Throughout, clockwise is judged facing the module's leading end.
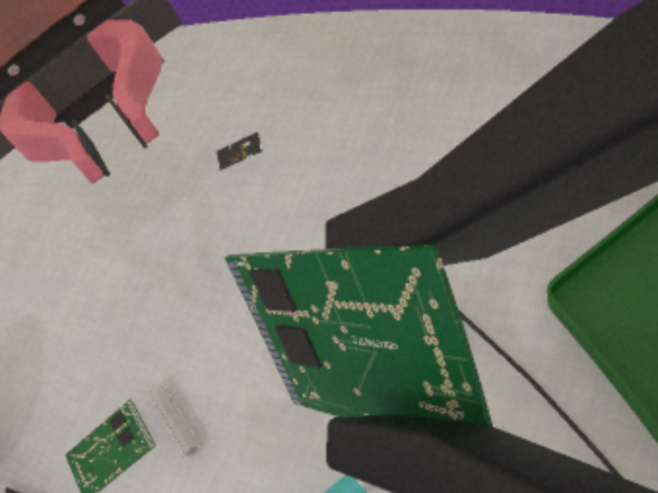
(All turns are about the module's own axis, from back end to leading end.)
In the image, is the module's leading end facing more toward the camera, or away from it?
Away
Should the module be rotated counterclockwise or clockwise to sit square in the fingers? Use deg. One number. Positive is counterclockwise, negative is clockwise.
32
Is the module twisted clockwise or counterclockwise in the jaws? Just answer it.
Clockwise
